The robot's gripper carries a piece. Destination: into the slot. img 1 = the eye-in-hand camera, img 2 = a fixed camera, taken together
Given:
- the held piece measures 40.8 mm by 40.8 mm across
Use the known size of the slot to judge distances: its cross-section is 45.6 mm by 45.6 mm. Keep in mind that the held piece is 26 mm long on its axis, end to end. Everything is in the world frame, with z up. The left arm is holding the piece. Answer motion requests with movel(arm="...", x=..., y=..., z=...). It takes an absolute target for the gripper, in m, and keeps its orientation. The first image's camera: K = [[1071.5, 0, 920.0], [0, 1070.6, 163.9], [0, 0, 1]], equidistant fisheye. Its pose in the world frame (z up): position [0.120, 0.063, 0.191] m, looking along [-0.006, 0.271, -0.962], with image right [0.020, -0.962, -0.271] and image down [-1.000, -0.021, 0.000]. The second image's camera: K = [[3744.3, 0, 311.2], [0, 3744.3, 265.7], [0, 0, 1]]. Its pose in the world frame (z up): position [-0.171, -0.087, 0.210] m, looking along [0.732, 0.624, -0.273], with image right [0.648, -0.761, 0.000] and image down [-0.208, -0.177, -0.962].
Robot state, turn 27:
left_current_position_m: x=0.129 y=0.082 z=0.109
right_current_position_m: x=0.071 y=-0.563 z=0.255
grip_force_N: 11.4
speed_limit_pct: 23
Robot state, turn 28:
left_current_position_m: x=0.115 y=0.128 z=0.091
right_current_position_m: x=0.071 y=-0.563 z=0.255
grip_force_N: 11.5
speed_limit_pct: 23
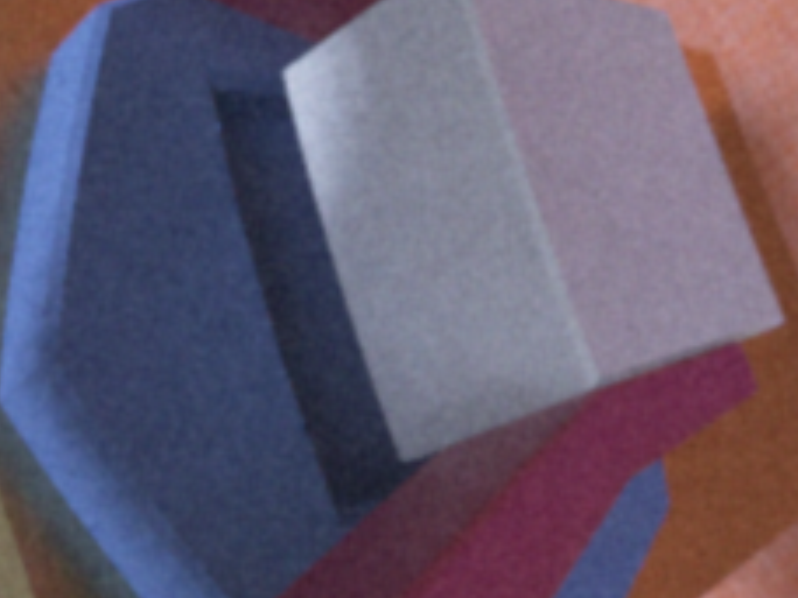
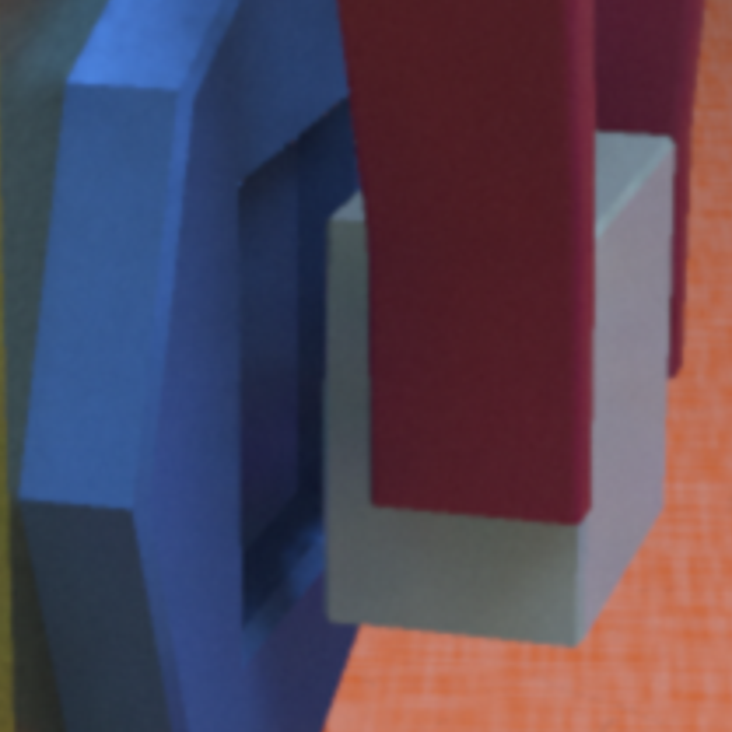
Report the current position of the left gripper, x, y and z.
x=0.115 y=0.128 z=0.091
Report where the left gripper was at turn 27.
x=0.129 y=0.082 z=0.109
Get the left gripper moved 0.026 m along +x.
movel(arm="left", x=0.141, y=0.128, z=0.091)
